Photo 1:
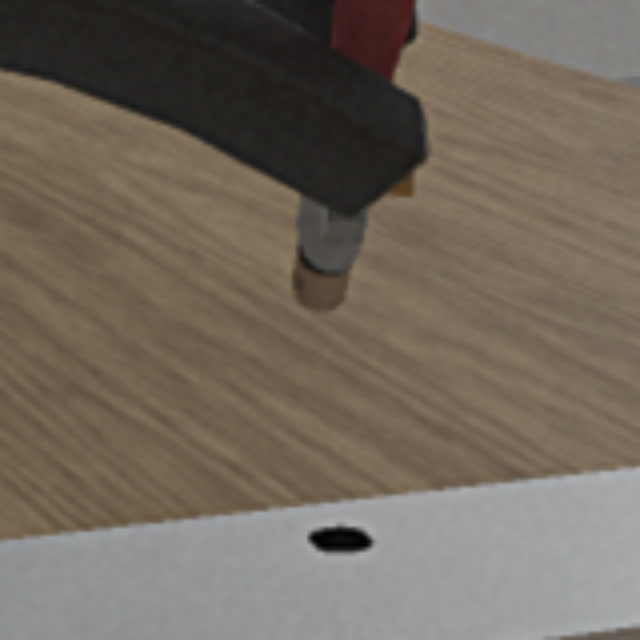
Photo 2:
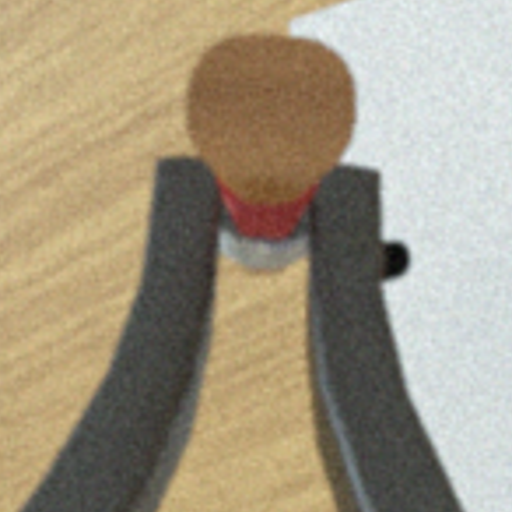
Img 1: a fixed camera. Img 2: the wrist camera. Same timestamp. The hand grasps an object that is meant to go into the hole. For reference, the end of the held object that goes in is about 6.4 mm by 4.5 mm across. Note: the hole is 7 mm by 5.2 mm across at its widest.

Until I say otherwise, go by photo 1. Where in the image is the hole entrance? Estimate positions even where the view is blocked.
(340, 539)

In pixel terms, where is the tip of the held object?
(318, 285)

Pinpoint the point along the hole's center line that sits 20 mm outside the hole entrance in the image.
(339, 313)

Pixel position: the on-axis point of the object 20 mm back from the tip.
(350, 121)

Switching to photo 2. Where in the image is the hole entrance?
(387, 261)

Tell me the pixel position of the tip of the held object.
(263, 256)

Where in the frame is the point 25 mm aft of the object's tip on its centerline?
(265, 209)

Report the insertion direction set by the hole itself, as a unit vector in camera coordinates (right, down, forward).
[0.61, 0.13, 0.78]

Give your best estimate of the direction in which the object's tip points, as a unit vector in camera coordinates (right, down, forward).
[0.06, 0.23, 0.97]

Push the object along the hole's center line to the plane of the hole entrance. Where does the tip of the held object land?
(358, 273)

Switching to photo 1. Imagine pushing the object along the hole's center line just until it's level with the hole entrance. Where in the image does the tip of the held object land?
(320, 524)

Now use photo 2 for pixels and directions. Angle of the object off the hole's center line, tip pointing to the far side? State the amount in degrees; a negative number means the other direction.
33.1

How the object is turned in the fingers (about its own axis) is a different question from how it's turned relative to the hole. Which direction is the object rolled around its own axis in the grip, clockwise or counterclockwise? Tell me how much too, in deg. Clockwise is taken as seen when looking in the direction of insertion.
0.0 degrees

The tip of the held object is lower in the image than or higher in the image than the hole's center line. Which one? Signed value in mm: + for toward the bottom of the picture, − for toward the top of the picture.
2.2

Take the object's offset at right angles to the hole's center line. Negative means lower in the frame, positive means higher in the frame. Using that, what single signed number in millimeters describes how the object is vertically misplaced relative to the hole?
-2.2 mm

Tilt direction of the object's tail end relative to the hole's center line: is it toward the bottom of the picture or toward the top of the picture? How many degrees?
11.2 degrees up

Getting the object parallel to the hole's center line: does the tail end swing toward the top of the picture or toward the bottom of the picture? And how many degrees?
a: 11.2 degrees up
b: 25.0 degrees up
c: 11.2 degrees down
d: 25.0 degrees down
c

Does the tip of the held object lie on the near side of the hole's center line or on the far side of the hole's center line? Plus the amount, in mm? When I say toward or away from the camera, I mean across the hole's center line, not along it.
3.8 mm to the far side

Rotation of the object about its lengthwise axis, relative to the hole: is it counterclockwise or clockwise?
Clockwise

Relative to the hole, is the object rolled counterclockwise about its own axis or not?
No

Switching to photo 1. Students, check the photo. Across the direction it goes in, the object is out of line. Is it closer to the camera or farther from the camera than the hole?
Farther

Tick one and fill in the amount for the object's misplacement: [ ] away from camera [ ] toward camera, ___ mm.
Away from camera, 4.0 mm
